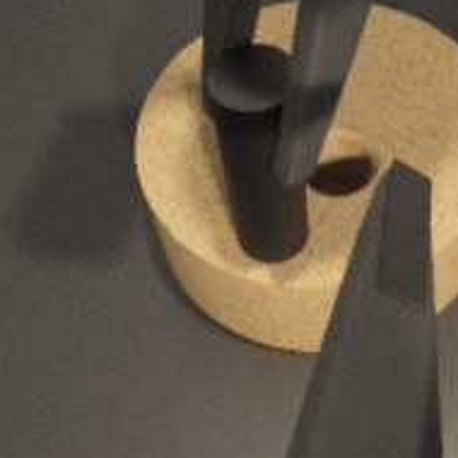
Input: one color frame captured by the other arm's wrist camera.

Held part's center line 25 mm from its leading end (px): [265, 182]
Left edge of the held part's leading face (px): [236, 235]
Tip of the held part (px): [272, 232]

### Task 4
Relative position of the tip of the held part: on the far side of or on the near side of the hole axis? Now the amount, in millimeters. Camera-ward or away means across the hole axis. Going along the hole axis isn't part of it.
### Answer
24.8 mm to the near side
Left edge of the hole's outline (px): [300, 165]
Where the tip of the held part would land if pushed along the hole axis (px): [273, 235]
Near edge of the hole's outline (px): [340, 191]
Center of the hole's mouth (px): [337, 162]
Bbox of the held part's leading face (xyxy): [236, 201, 309, 263]
